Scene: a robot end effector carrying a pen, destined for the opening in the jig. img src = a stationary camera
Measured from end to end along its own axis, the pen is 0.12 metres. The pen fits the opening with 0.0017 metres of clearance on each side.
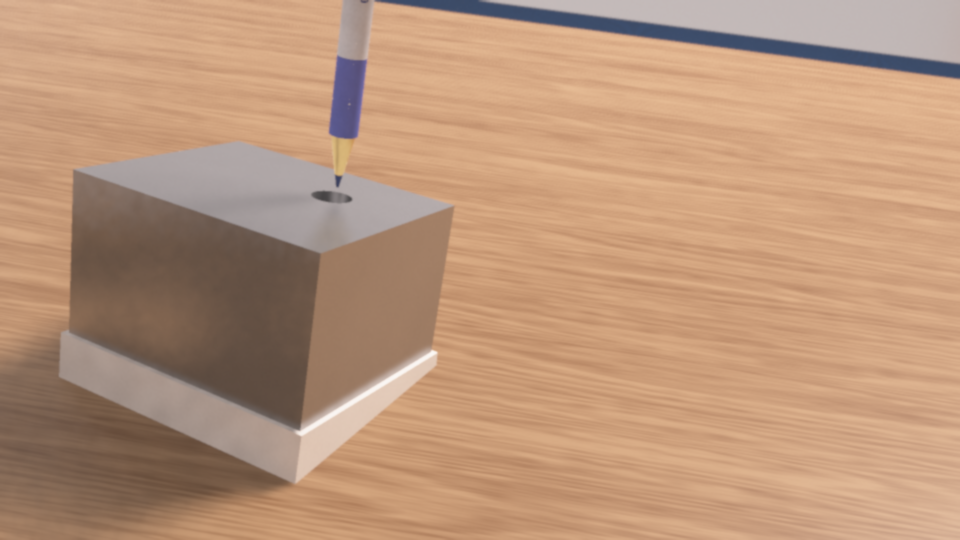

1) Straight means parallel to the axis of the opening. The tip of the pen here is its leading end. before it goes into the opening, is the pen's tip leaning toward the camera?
no

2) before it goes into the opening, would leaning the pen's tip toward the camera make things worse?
no

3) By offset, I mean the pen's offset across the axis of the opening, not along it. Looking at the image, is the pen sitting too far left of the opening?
No

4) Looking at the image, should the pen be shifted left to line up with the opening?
Yes
